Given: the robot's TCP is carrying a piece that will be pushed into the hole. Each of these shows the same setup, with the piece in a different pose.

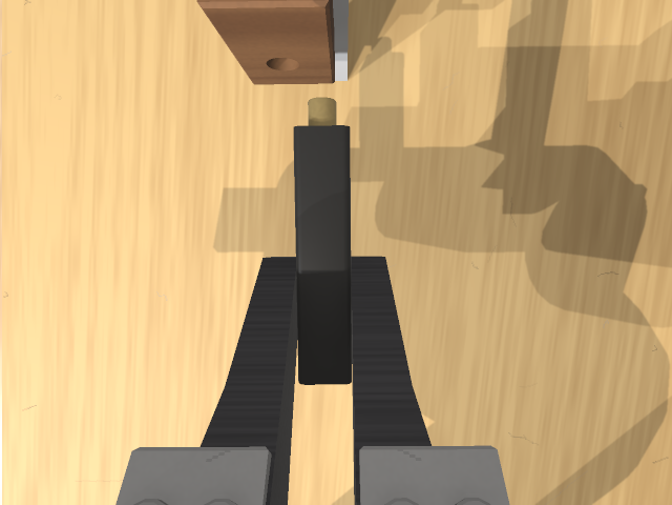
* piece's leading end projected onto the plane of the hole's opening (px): [321, 62]

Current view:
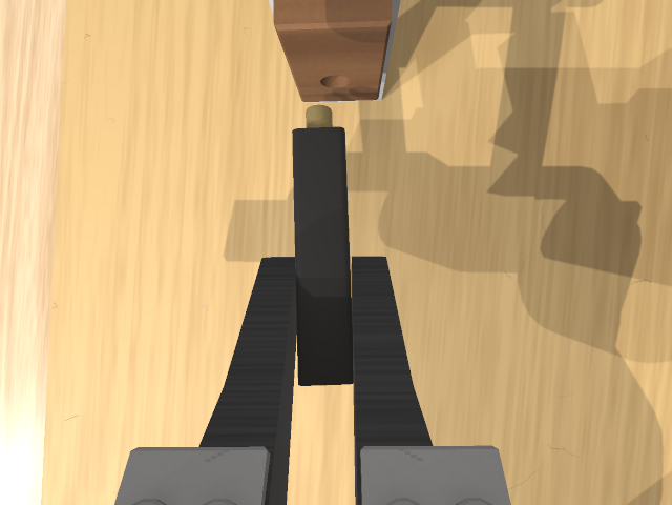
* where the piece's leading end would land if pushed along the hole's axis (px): [318, 81]
